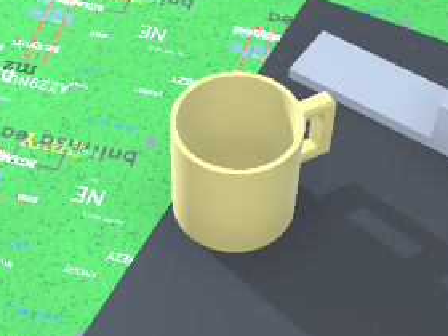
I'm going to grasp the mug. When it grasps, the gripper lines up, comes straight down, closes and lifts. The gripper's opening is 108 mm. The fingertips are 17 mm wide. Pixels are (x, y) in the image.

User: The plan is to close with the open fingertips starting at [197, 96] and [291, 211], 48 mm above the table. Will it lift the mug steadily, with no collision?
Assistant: Yes
